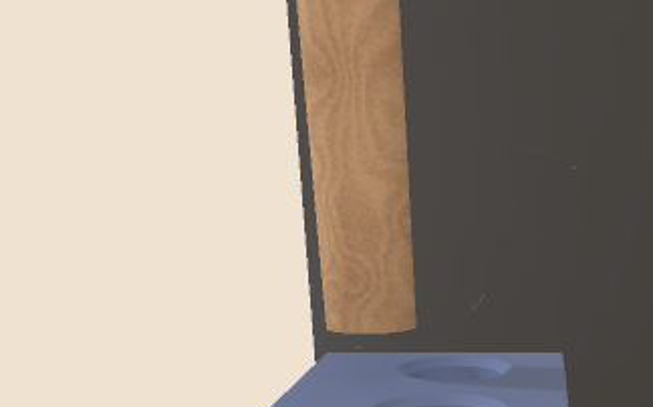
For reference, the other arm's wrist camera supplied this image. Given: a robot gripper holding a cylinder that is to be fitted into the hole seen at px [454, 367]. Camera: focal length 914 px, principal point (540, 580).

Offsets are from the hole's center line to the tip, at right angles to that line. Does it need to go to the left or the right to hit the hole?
right
